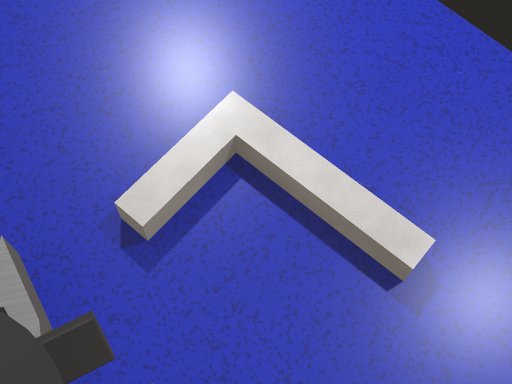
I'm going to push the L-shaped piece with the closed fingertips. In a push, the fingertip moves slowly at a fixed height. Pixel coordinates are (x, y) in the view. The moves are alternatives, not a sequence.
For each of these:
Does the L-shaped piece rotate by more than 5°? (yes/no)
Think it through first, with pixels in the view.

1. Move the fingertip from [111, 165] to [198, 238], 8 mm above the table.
Center of mass: [268, 180]
Looking along the push, its line passes 54 mm right of the center of mass.
Pushing on the right turns it counterclockwise.
Answer: yes

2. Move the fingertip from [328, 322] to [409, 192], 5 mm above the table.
Center of mass: [268, 180]
Looking along the push, its line passes 75 mm right of the center of mass.
Pushing on the right turns it counterclockwise.
Answer: yes

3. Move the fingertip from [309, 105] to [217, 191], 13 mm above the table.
Center of mass: [268, 180]
Looking along the push, its line passes 17 mm right of the center of mass.
Pushing on the right turns it counterclockwise.
Answer: yes
